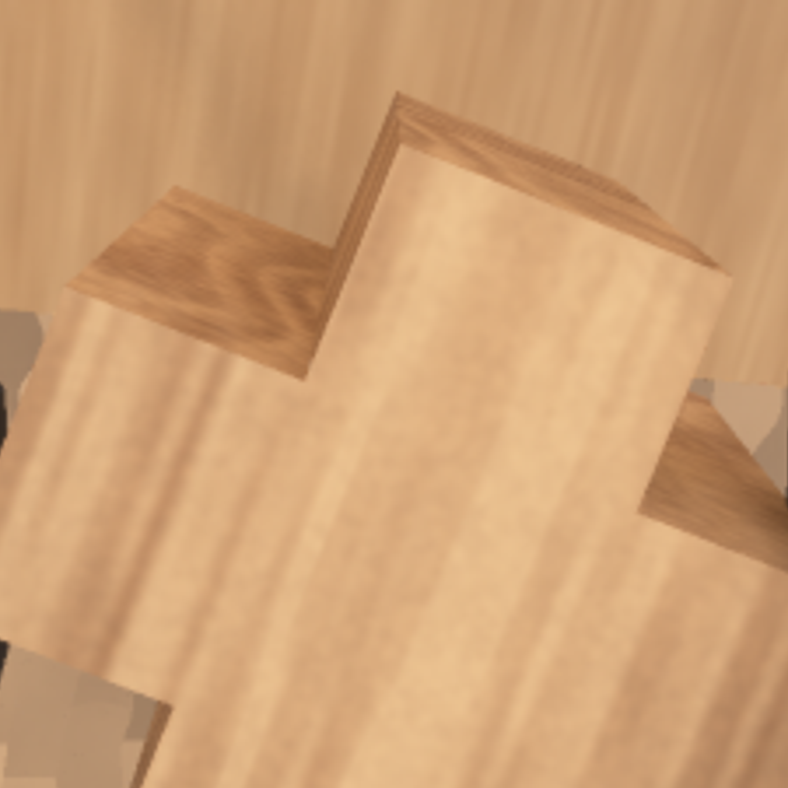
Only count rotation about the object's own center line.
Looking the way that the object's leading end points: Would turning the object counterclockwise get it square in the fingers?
yes
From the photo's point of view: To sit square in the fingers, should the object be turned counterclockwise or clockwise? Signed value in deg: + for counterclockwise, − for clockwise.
23
